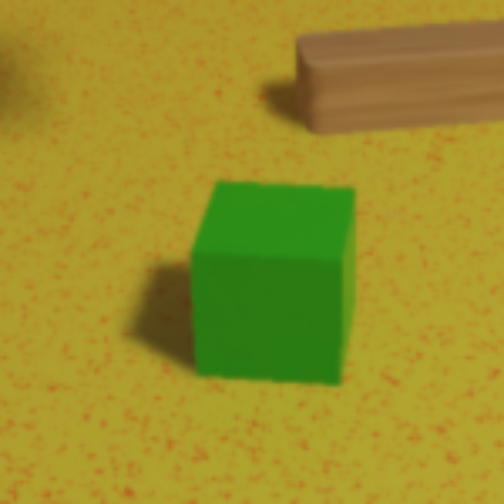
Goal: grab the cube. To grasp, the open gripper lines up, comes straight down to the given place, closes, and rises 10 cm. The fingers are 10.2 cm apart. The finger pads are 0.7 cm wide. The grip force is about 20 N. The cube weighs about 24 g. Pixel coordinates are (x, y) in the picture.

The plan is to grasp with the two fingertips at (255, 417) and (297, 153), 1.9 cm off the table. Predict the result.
It's held firmly, and lifts cleanly.
